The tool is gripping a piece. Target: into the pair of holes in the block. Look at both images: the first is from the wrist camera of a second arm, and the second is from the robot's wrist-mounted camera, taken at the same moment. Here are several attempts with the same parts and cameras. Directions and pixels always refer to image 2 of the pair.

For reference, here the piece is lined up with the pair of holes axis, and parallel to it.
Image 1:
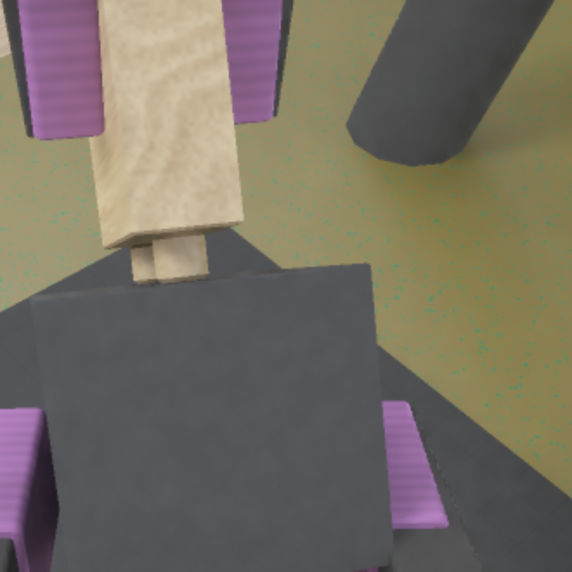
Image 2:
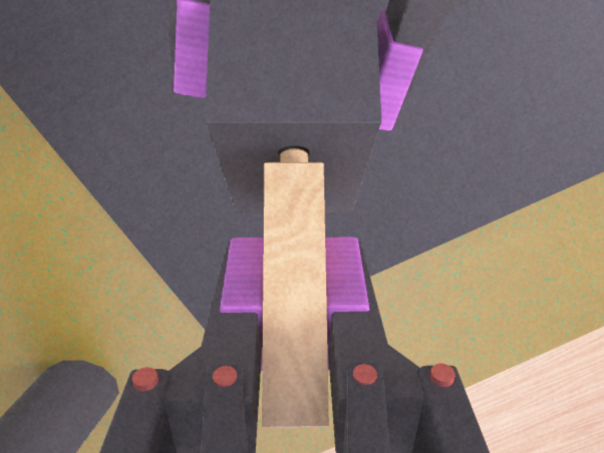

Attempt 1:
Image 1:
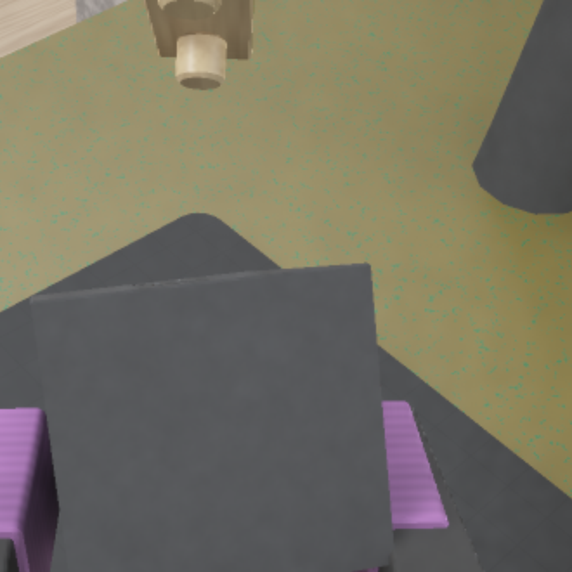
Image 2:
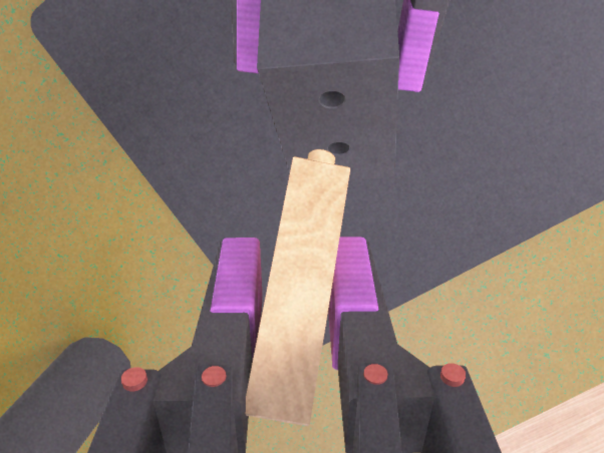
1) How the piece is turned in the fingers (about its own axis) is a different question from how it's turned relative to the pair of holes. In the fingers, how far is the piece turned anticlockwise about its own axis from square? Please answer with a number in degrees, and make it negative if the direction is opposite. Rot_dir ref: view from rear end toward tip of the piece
-4
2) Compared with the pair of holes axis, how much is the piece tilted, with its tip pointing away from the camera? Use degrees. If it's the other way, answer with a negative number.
-5
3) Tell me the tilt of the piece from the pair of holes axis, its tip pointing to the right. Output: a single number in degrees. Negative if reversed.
9
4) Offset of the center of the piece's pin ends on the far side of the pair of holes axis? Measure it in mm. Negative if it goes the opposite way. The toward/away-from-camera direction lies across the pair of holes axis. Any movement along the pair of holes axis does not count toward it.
-15.9
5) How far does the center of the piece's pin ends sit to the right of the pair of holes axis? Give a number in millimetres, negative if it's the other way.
-6.0
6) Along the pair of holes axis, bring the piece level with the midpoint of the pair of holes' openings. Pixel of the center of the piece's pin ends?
(316,95)
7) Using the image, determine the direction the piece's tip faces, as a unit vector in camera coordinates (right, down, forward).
[0.16, -0.94, 0.31]
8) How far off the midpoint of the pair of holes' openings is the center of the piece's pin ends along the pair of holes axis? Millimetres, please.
28.9 mm

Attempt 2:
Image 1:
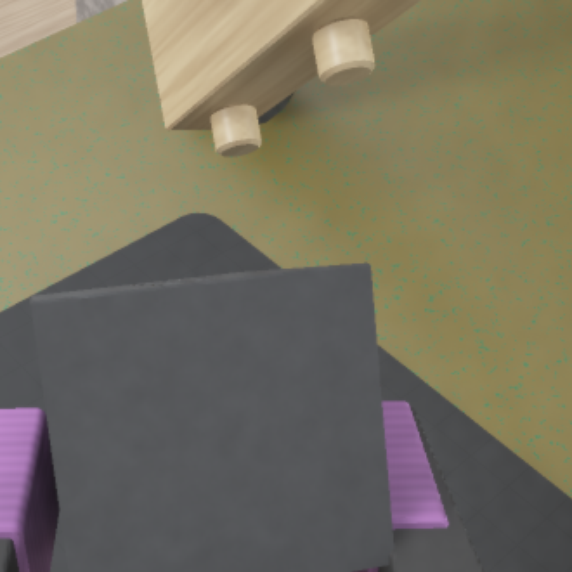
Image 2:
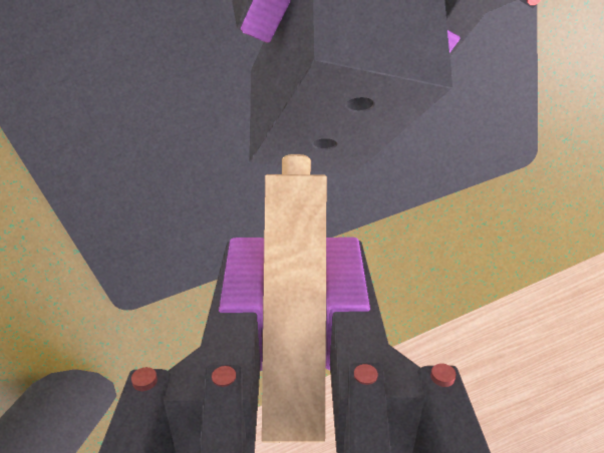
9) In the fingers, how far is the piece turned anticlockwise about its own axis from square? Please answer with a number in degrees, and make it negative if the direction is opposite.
0
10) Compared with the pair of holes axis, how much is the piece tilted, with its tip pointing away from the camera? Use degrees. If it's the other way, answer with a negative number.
-10
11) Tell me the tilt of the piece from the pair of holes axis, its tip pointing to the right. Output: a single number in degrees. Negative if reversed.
1
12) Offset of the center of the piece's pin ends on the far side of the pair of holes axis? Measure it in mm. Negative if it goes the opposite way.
-15.4
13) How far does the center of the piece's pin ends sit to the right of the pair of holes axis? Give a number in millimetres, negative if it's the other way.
-13.5
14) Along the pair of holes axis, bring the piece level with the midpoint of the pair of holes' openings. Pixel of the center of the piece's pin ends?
(295,102)
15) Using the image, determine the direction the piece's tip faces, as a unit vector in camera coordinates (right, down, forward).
[0.01, -1.00, 0.09]
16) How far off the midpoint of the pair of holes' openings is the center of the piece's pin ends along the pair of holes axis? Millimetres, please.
20.9 mm

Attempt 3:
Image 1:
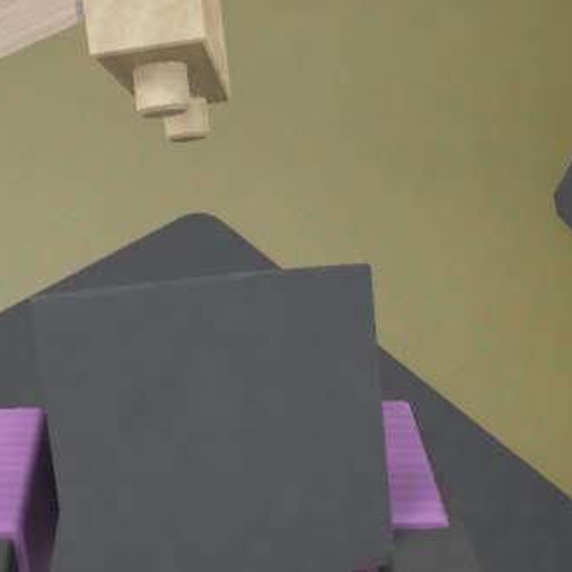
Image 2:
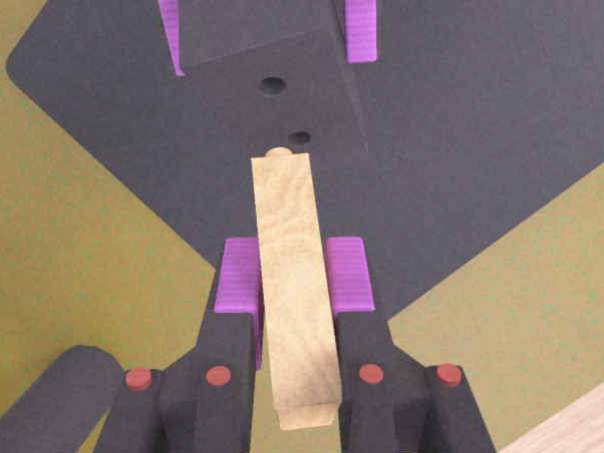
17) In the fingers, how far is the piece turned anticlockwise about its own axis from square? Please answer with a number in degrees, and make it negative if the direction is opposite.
0
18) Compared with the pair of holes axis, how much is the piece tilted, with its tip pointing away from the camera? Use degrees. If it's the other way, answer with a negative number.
0
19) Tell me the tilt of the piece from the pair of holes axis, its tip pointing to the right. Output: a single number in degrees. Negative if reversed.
-1
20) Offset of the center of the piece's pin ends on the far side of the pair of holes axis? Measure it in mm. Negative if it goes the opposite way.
1.0
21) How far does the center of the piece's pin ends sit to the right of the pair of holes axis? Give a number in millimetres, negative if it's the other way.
-4.0
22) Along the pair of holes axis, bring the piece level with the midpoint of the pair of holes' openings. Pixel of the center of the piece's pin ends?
(274,118)
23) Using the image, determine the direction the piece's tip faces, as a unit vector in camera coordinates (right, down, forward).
[-0.12, -0.90, 0.41]
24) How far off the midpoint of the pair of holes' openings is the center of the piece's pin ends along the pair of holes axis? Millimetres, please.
22.1 mm
